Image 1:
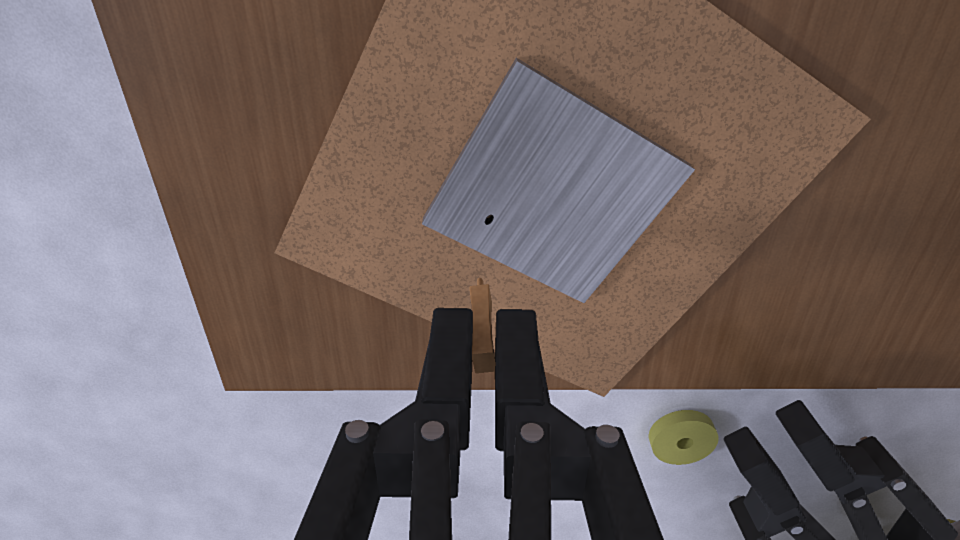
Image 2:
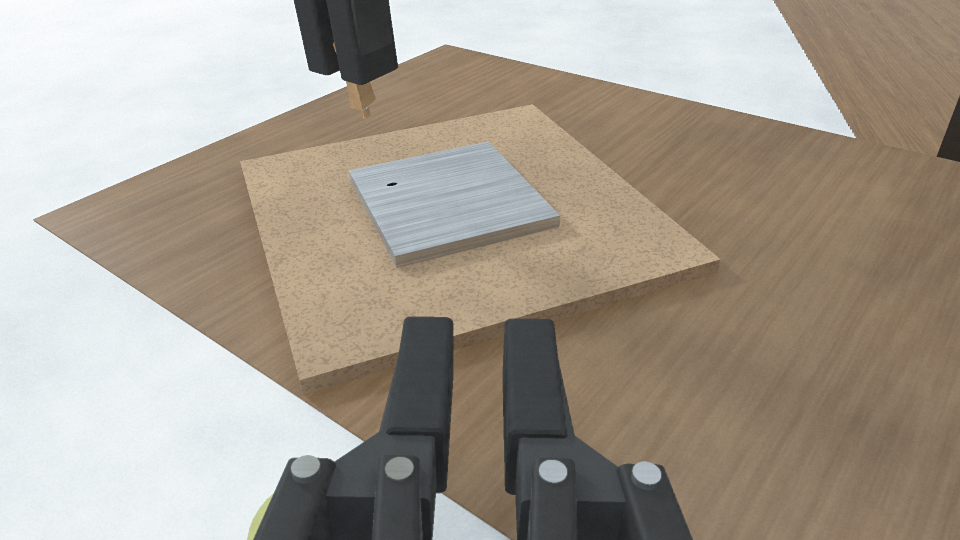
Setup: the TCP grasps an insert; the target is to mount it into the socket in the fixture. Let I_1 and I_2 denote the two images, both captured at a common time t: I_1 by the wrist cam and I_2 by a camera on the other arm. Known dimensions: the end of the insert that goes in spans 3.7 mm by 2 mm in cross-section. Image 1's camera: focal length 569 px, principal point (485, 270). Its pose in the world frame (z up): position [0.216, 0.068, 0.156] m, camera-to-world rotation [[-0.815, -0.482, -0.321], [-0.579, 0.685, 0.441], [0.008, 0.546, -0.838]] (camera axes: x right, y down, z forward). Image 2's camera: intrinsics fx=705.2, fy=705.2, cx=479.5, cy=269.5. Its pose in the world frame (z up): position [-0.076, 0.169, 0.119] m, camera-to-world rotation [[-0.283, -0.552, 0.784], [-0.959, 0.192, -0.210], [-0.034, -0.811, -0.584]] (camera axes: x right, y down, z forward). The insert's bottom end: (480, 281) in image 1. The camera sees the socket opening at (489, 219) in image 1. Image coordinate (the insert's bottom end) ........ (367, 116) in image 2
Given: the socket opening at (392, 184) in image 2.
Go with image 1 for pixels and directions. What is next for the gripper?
Tilt the insert's back end 11° nearer to the camera, pivoting on its tip. Roll it 37° clockwise, as seen from its back end. Shift the insert 3 mm to the right and 5 mm nearer to the camera. Then guide it straight in.

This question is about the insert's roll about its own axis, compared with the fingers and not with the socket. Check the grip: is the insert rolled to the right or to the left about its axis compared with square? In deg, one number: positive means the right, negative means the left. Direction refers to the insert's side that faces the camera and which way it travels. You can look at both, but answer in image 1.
-8
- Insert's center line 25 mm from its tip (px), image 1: (483, 349)
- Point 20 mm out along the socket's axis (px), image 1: (490, 251)
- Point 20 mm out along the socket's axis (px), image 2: (386, 135)
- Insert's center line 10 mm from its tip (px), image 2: (360, 91)
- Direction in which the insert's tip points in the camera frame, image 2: [0.12, 0.70, 0.71]
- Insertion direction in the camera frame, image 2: [0.03, 0.81, 0.58]
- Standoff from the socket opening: 29 mm
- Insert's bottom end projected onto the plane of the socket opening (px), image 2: (376, 187)
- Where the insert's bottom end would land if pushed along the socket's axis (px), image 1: (480, 233)
